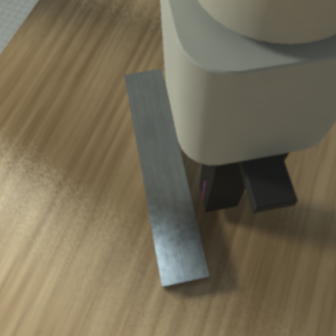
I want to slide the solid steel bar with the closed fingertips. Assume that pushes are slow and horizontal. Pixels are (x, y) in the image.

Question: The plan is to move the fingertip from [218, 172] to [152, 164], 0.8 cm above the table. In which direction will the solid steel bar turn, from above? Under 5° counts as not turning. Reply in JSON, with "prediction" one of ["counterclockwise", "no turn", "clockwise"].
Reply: {"prediction": "no turn"}

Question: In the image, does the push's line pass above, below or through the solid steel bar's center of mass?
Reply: Through it

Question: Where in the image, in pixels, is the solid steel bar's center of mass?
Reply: [162, 167]

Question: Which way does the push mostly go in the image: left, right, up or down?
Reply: left
